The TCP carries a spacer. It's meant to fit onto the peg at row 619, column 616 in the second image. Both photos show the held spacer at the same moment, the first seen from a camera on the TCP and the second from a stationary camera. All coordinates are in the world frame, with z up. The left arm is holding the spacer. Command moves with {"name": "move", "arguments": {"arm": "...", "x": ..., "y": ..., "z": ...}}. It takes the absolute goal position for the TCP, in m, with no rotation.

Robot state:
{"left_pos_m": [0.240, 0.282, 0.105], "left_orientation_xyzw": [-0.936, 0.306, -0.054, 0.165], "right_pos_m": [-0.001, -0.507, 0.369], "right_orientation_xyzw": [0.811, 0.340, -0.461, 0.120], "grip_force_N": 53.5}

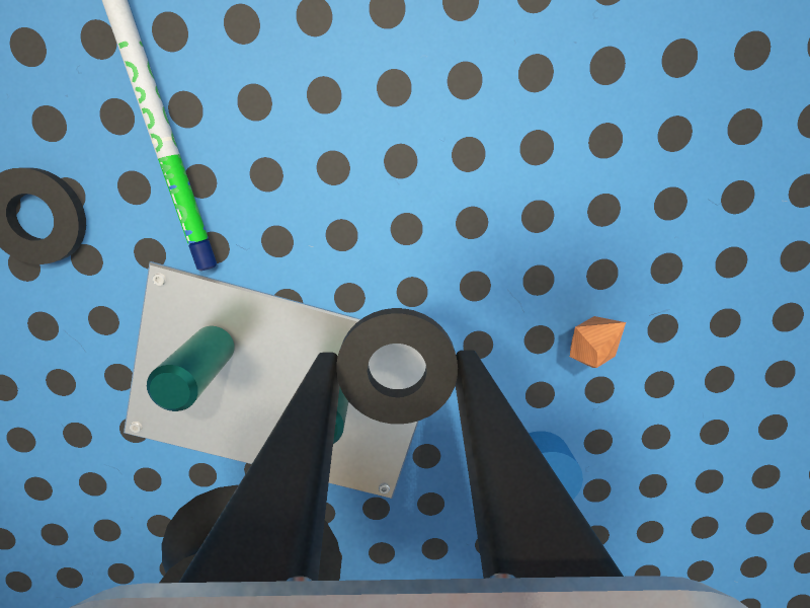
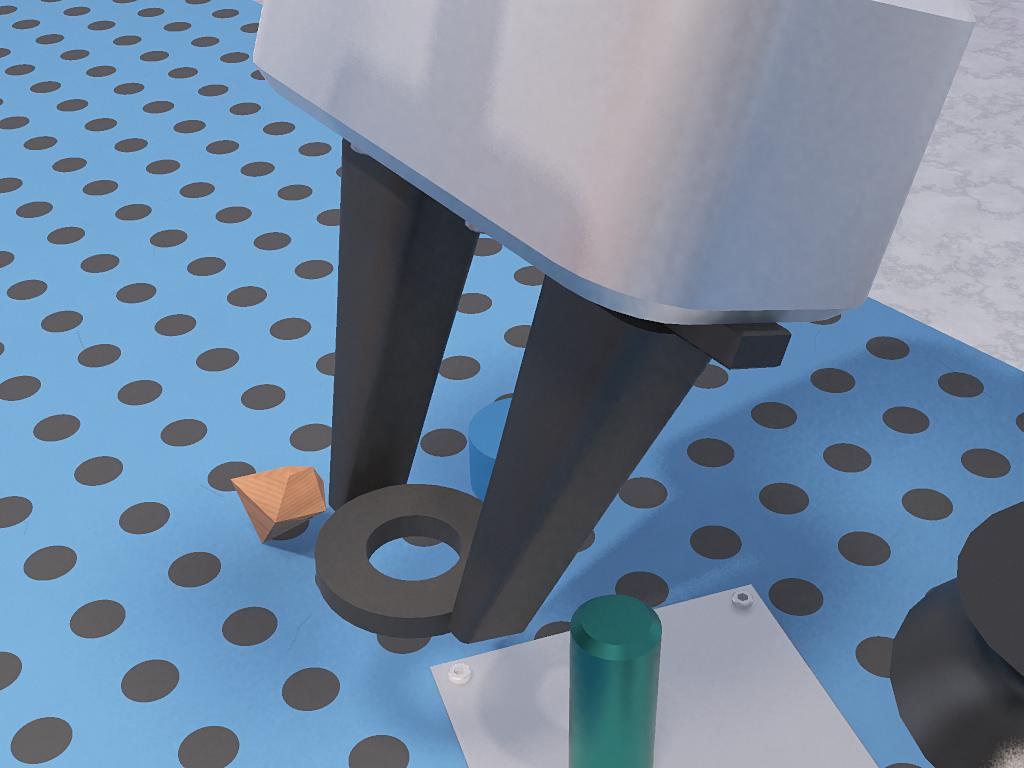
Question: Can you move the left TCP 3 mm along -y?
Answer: {"name": "move", "arguments": {"arm": "left", "x": 0.240, "y": 0.279, "z": 0.105}}
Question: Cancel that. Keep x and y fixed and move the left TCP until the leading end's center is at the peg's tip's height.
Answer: {"name": "move", "arguments": {"arm": "left", "x": 0.240, "y": 0.282, "z": 0.098}}
